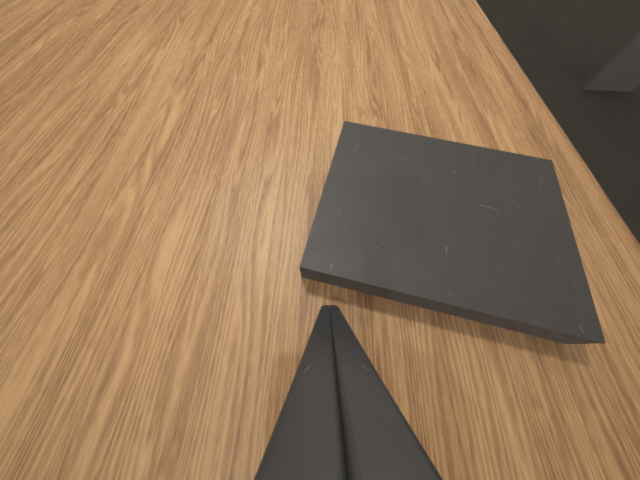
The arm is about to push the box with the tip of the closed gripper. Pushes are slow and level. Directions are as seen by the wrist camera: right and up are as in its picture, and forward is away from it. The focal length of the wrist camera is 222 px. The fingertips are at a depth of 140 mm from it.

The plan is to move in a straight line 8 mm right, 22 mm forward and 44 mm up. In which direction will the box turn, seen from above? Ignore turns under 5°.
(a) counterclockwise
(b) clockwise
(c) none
b

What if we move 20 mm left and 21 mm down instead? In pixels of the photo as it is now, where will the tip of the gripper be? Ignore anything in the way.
[298, 341]

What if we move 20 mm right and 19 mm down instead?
[360, 338]
